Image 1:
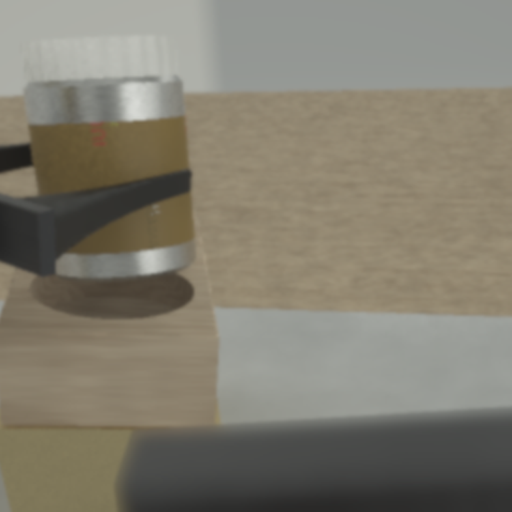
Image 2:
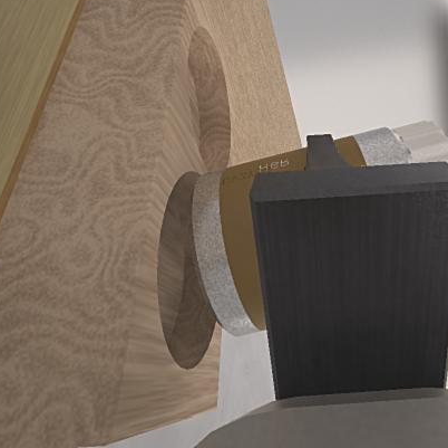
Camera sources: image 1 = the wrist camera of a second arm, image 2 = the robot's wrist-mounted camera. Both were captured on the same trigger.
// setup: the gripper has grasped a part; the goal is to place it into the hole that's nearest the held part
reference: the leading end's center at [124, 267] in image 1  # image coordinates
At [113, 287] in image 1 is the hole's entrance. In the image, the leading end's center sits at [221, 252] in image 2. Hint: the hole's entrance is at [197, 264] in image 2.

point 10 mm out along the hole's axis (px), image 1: [113, 262]
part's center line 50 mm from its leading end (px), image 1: [108, 126]
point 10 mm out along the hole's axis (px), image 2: [228, 262]
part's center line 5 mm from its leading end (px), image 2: [235, 249]
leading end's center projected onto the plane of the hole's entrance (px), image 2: [202, 253]
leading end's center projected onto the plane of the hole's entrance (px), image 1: [124, 283]
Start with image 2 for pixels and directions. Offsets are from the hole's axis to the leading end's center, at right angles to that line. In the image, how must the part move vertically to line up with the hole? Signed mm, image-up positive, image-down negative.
-3.3 mm
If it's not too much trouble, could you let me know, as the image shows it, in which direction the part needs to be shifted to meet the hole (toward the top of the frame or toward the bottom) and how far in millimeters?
Toward the bottom of the frame, 3.3 mm
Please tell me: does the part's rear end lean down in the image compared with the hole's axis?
no
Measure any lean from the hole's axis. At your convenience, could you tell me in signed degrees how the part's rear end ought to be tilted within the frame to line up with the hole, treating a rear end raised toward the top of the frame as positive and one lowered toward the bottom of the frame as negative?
-11°
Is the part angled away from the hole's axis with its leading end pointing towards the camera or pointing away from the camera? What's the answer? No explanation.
away
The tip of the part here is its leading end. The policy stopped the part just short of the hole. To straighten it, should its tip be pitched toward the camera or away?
Its tip should be pitched toward the camera.
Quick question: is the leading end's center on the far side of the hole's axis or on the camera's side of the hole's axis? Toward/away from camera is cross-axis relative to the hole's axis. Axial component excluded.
far side
